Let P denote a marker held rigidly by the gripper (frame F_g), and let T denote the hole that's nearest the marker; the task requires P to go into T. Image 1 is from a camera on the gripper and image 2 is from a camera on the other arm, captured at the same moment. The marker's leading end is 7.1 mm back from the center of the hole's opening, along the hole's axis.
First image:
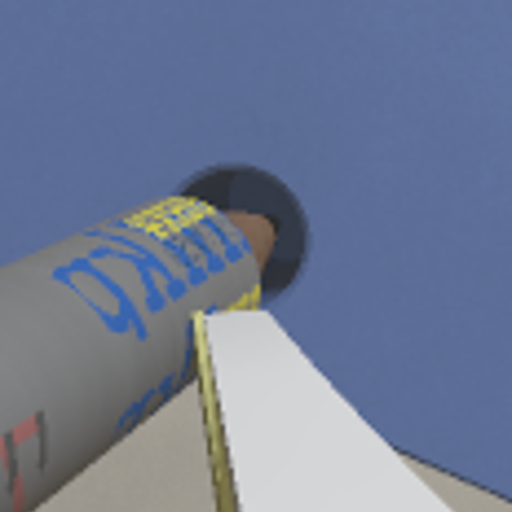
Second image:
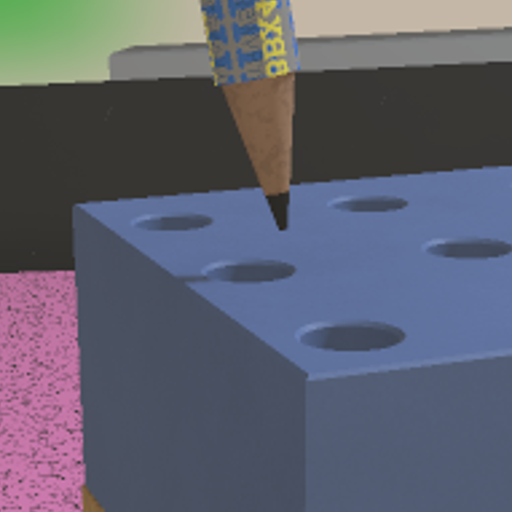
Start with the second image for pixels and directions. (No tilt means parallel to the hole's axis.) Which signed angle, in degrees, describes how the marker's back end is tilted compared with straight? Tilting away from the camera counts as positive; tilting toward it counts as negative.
+3.9°

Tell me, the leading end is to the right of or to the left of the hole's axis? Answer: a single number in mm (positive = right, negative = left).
5.6

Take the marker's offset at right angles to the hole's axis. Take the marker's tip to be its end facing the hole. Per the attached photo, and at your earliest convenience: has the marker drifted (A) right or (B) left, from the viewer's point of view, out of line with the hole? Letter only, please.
A

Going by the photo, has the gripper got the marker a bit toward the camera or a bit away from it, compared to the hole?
A bit toward the camera, 1.9 mm.

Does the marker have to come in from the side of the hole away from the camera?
No

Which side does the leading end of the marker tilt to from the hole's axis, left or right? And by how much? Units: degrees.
right, 9.8°

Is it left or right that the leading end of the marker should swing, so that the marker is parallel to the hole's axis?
left
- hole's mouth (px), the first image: (233, 241)
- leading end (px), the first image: (274, 223)
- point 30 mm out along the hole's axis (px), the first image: (165, 291)
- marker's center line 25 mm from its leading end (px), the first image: (174, 284)
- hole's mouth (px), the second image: (248, 270)
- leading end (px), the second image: (283, 229)
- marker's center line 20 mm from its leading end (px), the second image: (262, 103)
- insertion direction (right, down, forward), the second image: [0.02, 0.93, 0.37]
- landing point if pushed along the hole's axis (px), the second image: (283, 273)
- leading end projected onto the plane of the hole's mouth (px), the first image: (285, 214)

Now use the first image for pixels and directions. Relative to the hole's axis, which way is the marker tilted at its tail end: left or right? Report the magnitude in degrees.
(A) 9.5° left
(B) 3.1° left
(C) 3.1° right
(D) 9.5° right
A

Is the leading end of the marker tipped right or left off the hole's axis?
right
